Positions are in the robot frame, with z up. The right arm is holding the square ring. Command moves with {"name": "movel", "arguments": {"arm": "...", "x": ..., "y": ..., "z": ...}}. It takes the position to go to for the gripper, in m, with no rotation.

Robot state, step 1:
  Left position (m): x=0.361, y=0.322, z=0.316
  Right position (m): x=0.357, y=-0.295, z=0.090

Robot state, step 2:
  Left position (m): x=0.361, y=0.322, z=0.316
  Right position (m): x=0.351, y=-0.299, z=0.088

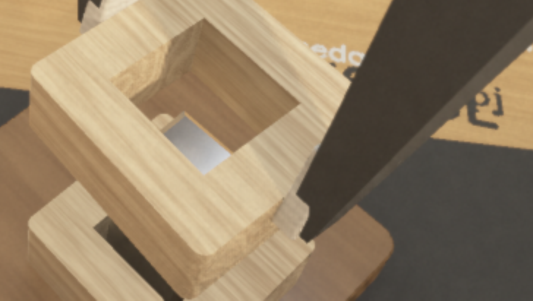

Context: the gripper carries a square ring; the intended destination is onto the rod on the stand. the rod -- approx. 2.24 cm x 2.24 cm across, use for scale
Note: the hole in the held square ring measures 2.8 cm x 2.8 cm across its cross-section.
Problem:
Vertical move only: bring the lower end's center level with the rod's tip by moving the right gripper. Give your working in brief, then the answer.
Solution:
Now at x=0.351, y=-0.299, z=0.088
Move by x=0.000, y=0.000, z=-0.007
x: 0.351 + 0.000 = 0.351
y: -0.299 + 0.000 = -0.299
z: 0.088 - 0.007 = 0.081
So: {"name": "movel", "arguments": {"arm": "right", "x": 0.351, "y": -0.299, "z": 0.081}}
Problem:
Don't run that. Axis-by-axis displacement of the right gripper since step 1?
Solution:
x=-0.006, y=-0.004, z=-0.002
